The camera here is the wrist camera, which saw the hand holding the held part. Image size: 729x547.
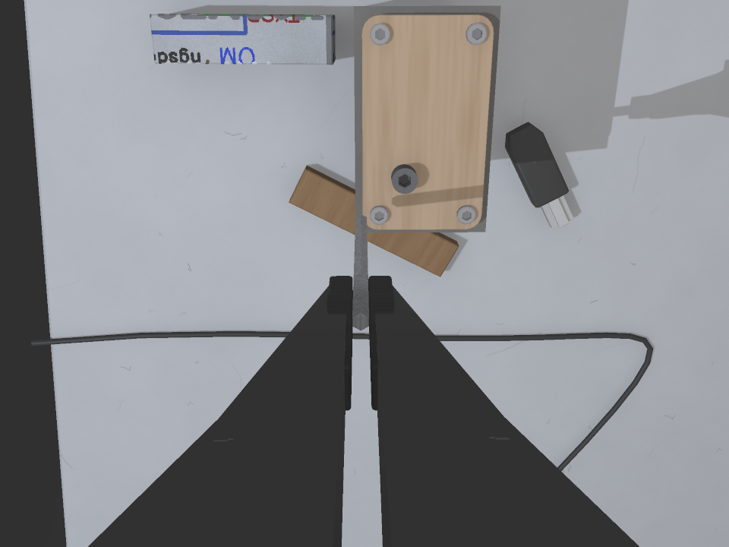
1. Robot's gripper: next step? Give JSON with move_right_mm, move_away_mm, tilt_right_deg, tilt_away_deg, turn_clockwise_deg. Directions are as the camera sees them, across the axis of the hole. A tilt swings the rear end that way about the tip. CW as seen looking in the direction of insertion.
{"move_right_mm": 15.3, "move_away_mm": -7.9, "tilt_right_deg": 0, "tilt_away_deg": 0, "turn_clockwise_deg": 0}
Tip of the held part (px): x=361, y=220
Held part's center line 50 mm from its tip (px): x=360, y=281
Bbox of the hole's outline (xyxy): [399, 174, 410, 187]
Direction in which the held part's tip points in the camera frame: [0.00, -0.37, 0.93]
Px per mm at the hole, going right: 3.1
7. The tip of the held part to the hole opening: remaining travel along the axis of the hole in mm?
Hard to tell from nearly end-on: probably 2 to 24 mm. A look from the side would settle it.
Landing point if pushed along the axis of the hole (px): x=361, y=210
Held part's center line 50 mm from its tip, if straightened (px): x=361, y=281
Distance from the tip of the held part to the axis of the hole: 17.2 mm
